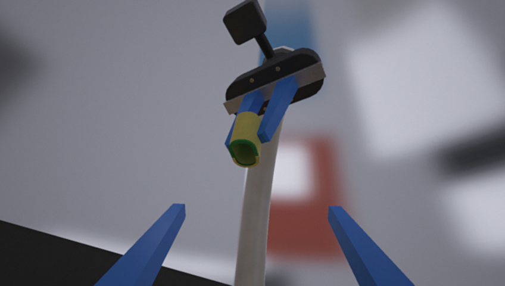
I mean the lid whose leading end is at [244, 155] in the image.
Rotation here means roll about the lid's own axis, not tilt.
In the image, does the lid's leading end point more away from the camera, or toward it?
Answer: toward
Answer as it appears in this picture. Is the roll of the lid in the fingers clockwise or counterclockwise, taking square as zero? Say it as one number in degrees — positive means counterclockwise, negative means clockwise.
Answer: -15
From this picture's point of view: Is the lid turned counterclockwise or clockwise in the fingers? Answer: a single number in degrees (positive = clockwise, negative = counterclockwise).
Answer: 15
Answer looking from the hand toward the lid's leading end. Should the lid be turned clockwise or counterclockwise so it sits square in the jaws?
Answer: clockwise
